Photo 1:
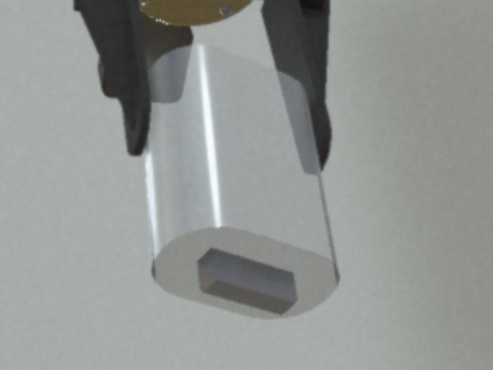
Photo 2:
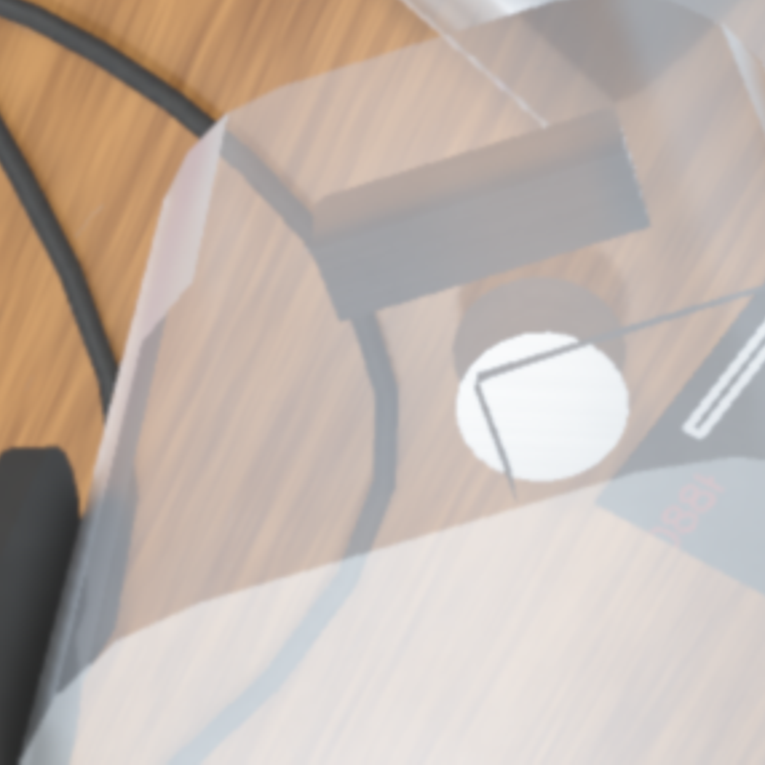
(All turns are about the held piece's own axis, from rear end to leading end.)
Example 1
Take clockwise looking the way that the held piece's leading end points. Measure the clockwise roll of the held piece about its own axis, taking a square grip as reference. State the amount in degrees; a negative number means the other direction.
-17
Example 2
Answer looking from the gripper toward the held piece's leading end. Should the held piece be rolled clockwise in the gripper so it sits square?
yes
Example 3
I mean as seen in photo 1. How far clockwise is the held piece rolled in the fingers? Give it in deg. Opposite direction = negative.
17
